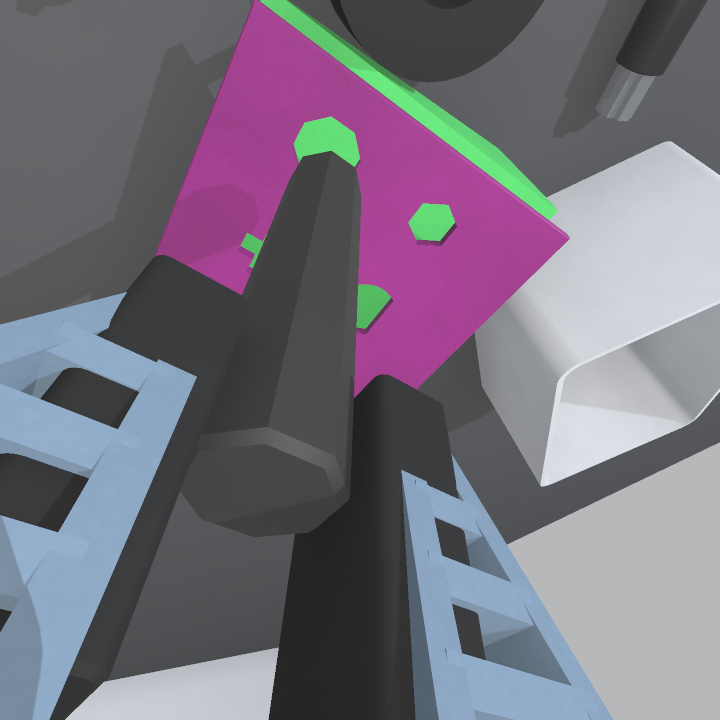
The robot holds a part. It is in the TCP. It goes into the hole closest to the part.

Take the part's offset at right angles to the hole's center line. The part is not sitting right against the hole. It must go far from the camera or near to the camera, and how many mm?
Near to the camera, by 3.4 mm.
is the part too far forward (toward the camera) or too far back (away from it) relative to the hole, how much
too far back, 3.4 mm
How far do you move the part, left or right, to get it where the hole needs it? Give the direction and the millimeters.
1.9 mm left
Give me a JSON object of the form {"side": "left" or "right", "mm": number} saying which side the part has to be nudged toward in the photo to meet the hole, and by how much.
{"side": "left", "mm": 1.9}
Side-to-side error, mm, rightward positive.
1.9 mm
